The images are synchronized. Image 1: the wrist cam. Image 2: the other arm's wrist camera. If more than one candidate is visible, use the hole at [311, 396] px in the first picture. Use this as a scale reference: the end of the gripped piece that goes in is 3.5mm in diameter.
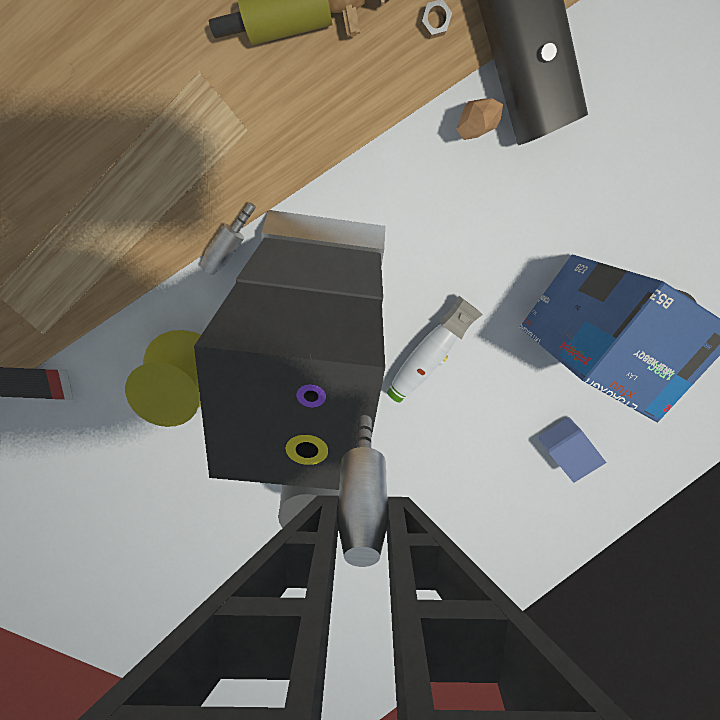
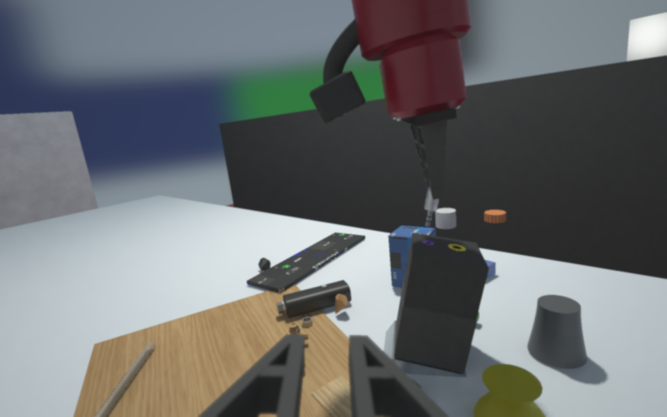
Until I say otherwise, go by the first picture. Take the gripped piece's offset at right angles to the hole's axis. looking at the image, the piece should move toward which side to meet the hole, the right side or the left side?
the left side
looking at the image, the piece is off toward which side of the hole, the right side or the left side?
the right side
